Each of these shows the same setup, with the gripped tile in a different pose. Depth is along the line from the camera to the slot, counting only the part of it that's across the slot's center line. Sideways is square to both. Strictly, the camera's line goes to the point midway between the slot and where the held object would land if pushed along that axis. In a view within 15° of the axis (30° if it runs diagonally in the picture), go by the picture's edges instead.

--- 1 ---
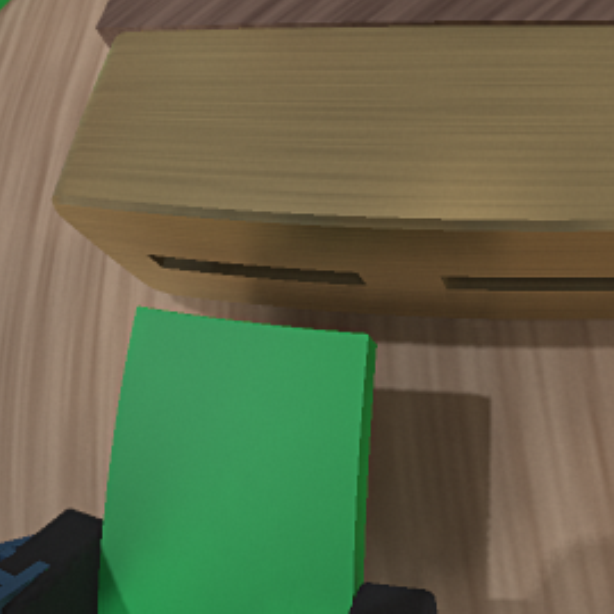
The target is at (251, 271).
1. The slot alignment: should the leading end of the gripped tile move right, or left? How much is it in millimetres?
Left, 1.6 mm
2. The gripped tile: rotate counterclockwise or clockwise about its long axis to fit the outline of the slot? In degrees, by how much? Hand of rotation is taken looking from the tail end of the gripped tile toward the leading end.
Counterclockwise, 2.2°

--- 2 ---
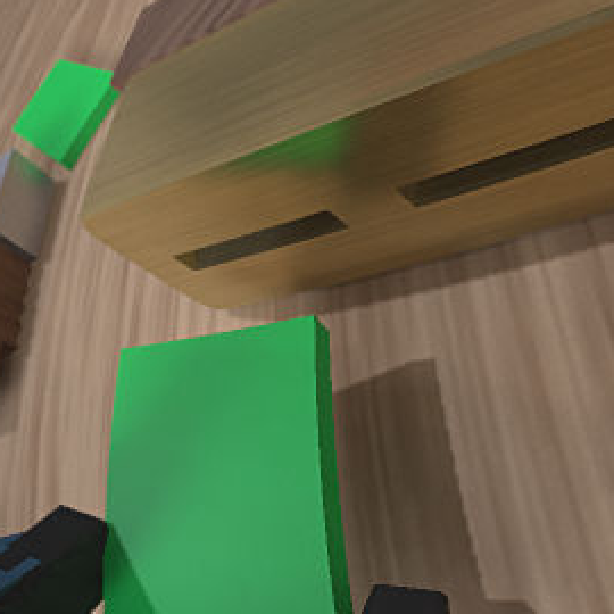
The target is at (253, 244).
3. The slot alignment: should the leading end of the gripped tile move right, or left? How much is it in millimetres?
Right, 3.2 mm
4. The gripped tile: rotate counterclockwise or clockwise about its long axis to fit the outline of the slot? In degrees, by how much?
Counterclockwise, 14.4°

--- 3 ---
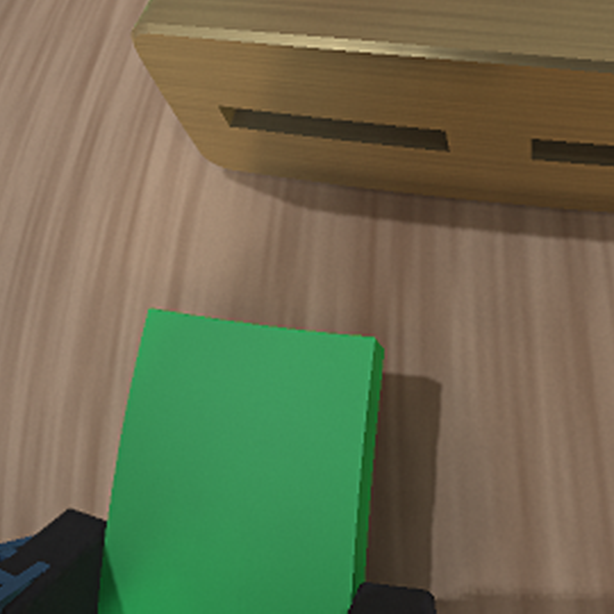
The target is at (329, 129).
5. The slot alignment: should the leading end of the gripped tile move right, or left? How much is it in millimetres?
Right, 1.9 mm
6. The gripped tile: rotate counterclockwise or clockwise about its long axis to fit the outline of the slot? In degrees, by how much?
Clockwise, 2.6°

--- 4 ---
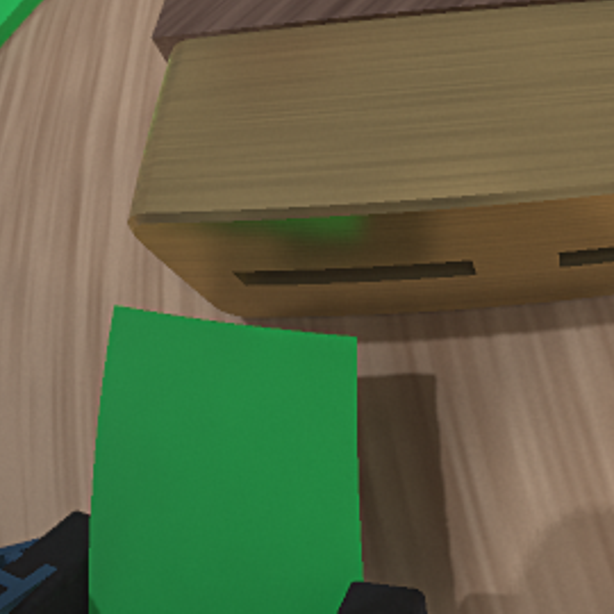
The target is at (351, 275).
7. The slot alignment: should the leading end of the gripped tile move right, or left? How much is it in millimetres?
Right, 17.8 mm
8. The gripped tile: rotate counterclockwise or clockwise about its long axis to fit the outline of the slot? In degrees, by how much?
Counterclockwise, 20.4°

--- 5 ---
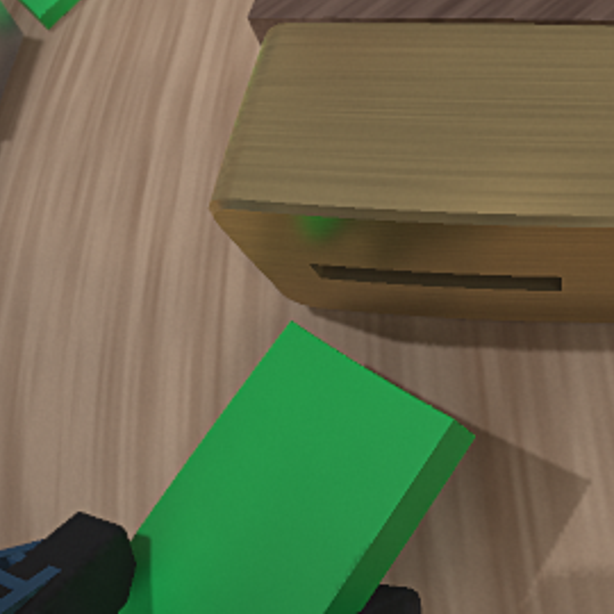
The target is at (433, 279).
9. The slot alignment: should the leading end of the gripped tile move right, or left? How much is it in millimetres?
Right, 7.5 mm
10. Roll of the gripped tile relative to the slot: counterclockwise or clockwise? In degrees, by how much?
Counterclockwise, 25.4°

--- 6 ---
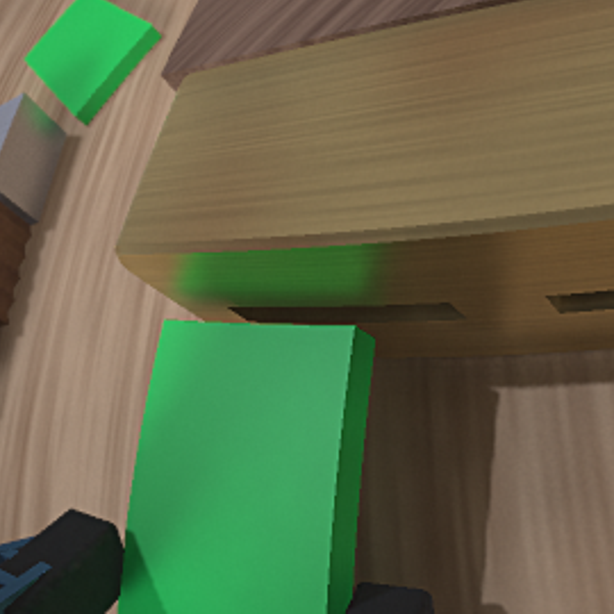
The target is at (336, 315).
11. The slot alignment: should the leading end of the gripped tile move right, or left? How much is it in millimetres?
Right, 10.6 mm
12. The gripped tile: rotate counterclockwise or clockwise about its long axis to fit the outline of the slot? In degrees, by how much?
Counterclockwise, 0.6°

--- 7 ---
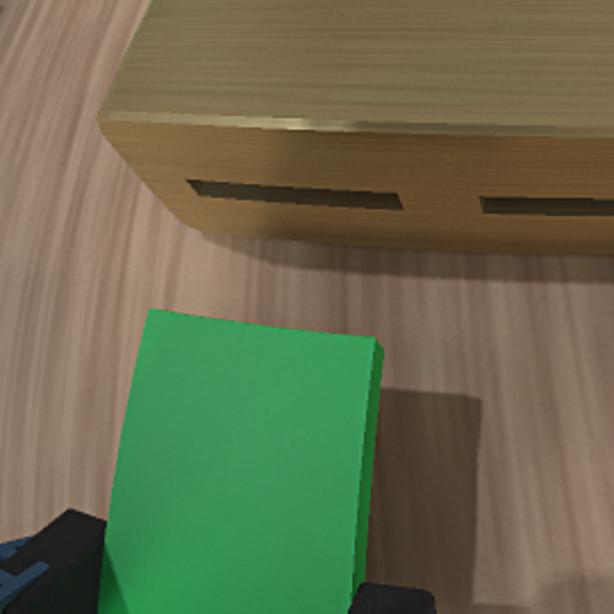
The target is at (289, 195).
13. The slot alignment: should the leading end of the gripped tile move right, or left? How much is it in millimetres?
0.0 mm
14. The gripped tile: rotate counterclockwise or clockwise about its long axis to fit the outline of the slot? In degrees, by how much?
0.0°

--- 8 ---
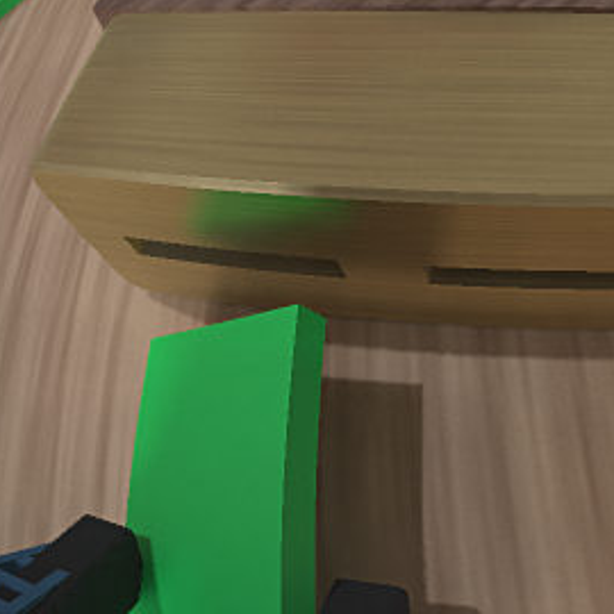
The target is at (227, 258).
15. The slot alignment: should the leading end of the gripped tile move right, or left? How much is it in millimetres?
Left, 3.2 mm
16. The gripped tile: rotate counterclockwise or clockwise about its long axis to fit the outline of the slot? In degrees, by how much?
Clockwise, 26.6°
